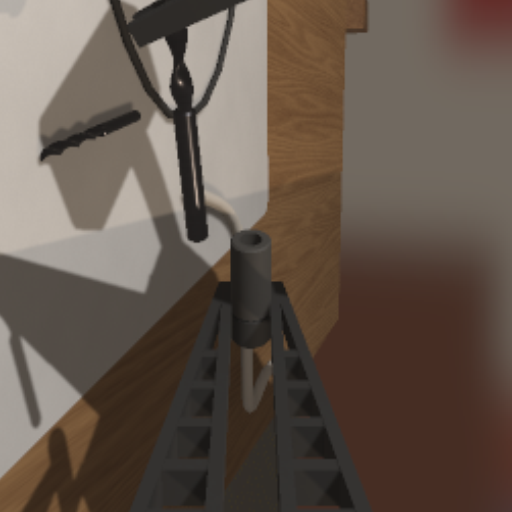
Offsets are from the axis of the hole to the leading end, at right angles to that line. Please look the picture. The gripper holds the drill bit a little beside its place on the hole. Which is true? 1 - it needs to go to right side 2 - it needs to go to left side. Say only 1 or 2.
1

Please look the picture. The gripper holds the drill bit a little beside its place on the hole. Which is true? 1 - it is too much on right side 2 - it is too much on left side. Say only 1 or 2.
2

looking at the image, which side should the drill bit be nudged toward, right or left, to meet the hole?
right

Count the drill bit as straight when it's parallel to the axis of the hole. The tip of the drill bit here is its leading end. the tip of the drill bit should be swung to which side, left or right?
left

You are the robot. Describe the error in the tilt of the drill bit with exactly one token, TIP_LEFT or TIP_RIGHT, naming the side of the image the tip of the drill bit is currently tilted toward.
TIP_RIGHT

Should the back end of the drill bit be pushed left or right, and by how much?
Right, 4°

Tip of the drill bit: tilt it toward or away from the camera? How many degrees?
Toward, 2°

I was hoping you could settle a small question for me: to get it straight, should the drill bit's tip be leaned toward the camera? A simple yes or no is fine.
Yes
